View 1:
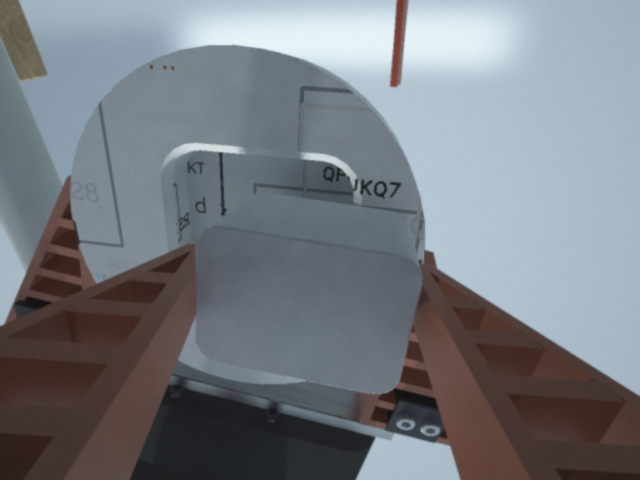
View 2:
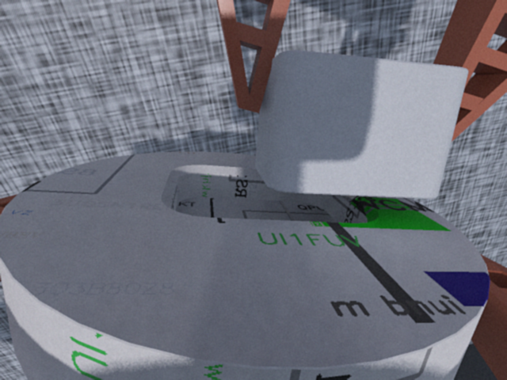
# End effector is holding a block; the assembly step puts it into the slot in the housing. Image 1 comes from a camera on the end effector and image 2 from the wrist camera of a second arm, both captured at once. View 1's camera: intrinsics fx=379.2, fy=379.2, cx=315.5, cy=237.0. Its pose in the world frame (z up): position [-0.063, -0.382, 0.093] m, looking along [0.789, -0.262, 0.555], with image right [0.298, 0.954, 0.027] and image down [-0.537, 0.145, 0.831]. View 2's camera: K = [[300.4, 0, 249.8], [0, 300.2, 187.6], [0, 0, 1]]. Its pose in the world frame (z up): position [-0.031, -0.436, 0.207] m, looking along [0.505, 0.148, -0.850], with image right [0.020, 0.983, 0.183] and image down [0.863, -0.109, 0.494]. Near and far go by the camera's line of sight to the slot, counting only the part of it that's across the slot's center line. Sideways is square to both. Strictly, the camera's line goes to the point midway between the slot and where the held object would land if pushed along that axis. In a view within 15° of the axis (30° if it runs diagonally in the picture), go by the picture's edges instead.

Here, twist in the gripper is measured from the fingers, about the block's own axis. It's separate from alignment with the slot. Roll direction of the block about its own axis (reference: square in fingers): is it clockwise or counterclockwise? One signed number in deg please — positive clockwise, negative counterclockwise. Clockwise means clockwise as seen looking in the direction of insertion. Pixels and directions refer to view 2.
0.5
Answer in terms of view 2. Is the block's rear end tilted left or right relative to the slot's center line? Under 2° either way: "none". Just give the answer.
Left
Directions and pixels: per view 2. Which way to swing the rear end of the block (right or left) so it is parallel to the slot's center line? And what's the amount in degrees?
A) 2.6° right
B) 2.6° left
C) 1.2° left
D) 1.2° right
A
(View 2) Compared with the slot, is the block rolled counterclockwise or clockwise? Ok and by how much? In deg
Clockwise, 2.4°
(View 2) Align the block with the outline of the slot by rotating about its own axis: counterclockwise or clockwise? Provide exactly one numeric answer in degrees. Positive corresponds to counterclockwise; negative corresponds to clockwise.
2.4
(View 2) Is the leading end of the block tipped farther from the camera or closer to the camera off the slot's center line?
Closer
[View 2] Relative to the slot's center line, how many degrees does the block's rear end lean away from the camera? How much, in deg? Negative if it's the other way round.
2.9
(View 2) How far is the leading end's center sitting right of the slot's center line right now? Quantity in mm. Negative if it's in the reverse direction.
17
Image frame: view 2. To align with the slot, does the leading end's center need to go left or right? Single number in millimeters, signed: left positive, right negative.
17
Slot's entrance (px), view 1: (258, 227)
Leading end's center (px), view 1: (321, 257)
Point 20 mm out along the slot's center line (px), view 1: (231, 263)
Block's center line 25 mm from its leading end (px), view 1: (300, 311)
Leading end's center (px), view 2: (336, 180)
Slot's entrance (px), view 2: (265, 188)
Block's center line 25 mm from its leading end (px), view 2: (352, 73)
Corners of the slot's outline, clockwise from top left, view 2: (179, 165), (323, 174), (383, 220), (166, 211)
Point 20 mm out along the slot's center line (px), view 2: (276, 108)
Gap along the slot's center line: 5 mm
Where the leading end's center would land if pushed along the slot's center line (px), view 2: (332, 197)
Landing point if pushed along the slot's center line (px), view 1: (323, 249)
